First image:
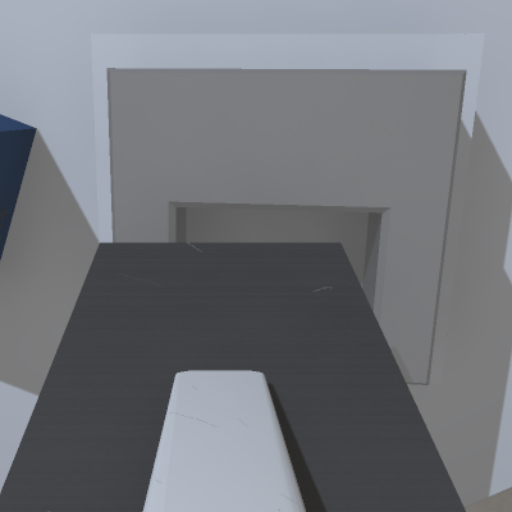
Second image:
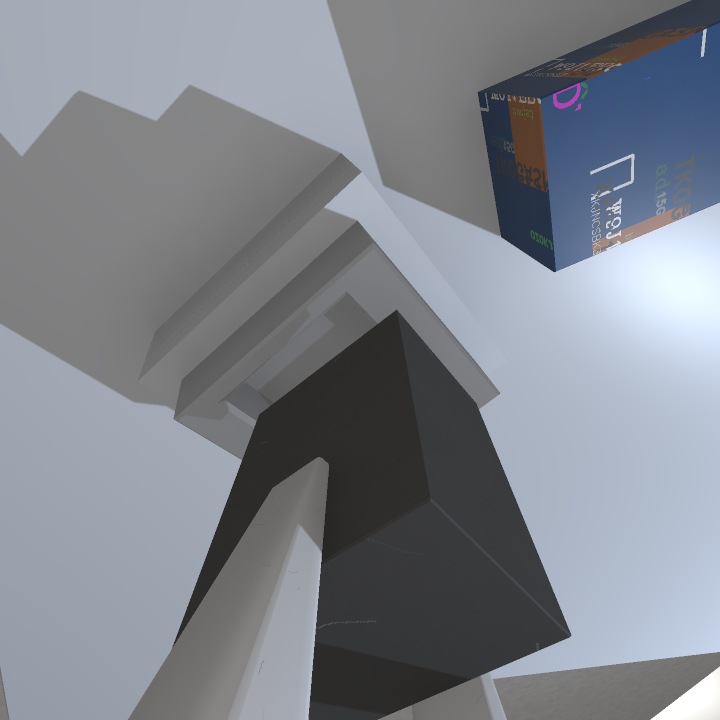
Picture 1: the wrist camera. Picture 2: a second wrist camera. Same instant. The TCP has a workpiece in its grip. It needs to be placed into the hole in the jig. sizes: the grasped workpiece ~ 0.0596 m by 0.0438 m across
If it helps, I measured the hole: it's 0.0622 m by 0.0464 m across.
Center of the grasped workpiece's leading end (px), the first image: [219, 316]
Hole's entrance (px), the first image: [274, 285]
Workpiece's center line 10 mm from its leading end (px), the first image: [220, 338]
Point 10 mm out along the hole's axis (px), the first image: [274, 295]
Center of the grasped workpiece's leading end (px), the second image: [367, 408]
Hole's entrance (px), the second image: [324, 386]
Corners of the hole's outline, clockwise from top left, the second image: [224, 403], [345, 298], [417, 371], [307, 458]
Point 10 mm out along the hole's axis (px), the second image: [328, 402]
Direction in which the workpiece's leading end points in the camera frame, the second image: [0.00, -0.46, 0.89]
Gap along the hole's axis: 2.83 cm
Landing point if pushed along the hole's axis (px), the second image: [351, 363]
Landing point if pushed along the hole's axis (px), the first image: [227, 284]
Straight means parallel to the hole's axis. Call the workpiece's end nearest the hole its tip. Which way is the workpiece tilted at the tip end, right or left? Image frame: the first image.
Left
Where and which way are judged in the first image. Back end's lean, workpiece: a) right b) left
a
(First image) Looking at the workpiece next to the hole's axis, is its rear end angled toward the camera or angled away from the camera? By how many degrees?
12° away
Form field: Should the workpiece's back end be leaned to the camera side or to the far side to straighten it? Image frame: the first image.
The back end should be leaned 12° to the camera side.
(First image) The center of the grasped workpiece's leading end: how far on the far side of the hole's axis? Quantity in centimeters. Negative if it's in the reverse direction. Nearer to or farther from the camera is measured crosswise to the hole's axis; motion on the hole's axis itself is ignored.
0.15
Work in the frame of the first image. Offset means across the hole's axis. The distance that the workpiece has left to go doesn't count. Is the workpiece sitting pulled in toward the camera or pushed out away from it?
Pushed out away from the camera, 1.5 mm.
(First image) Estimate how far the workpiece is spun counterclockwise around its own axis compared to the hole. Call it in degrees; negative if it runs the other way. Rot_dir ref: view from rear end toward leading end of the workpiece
0
